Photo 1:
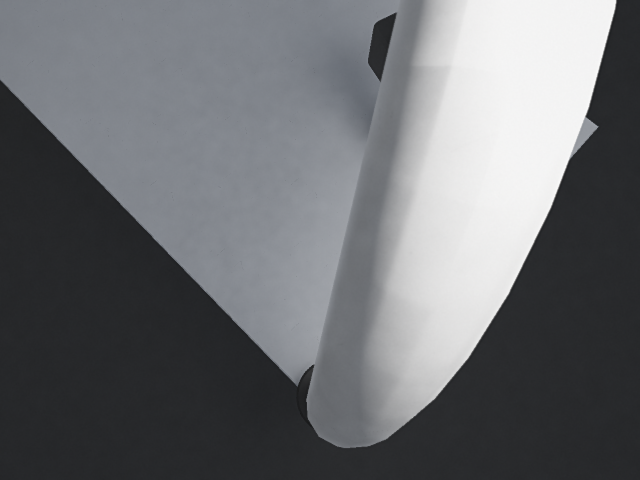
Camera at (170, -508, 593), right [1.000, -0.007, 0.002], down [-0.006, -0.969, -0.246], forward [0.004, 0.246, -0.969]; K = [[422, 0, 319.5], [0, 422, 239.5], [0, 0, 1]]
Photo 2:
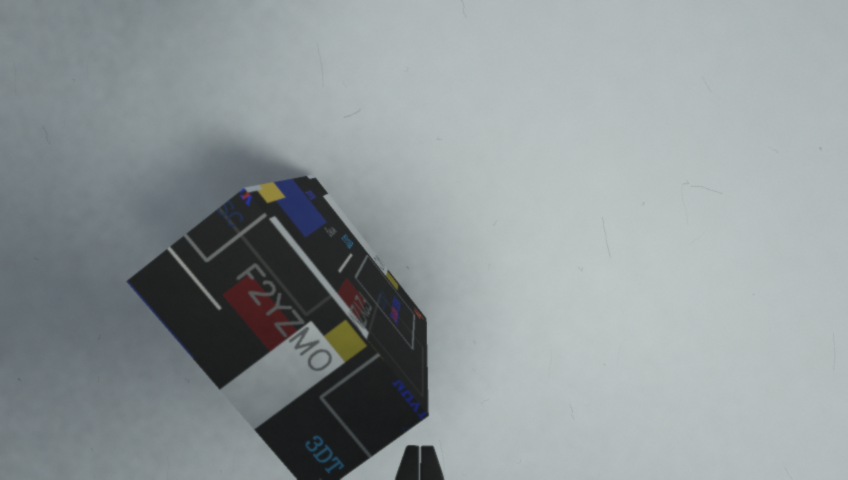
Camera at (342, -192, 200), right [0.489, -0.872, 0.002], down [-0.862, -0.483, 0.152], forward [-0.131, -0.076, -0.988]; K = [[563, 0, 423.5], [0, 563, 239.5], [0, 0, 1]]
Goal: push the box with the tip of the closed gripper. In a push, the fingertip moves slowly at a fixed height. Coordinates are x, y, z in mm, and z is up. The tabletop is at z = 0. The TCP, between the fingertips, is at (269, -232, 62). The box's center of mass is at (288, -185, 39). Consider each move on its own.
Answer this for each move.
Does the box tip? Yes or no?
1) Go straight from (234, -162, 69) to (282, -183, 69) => Yes
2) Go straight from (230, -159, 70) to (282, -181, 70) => Yes
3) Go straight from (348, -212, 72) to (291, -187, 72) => Yes
